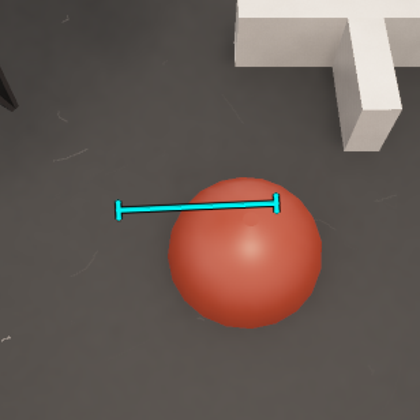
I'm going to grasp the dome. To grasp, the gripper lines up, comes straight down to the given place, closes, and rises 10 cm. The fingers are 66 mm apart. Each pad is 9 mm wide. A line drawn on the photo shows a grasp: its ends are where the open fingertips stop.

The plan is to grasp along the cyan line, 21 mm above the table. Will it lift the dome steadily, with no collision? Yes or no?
No
